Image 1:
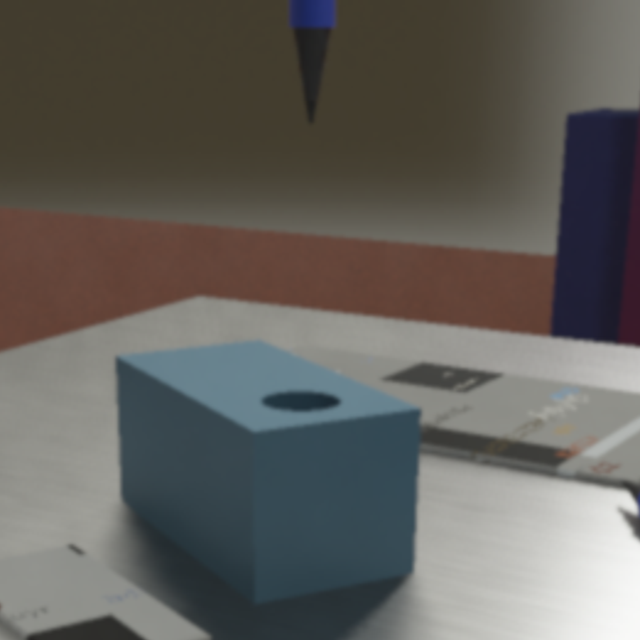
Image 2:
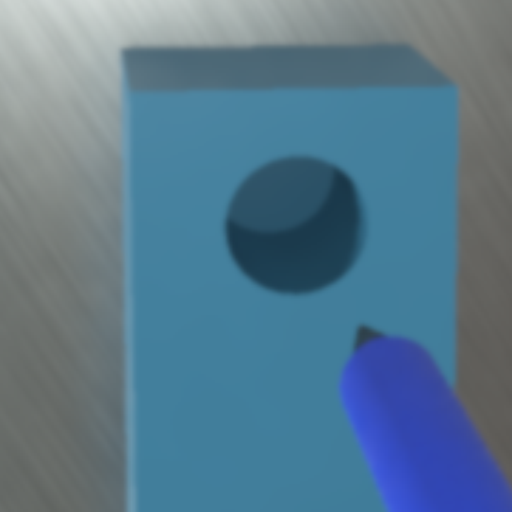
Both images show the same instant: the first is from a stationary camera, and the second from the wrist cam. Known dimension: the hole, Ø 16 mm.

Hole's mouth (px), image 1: (300, 401)
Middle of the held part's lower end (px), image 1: (310, 123)
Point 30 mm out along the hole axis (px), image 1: (302, 246)
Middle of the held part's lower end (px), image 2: (362, 329)
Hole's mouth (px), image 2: (297, 225)
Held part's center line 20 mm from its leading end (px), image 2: (397, 398)
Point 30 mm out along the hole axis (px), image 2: (330, 293)
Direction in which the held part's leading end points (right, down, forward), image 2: [-0.23, -0.17, 0.96]
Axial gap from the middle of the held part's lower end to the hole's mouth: 52 mm
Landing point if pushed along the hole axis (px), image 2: (296, 201)
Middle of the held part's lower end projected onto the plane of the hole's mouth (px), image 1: (307, 404)

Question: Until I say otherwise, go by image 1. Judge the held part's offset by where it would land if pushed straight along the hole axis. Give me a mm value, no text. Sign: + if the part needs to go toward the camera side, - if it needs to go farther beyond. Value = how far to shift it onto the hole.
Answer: -2

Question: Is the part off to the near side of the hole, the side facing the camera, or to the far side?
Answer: near
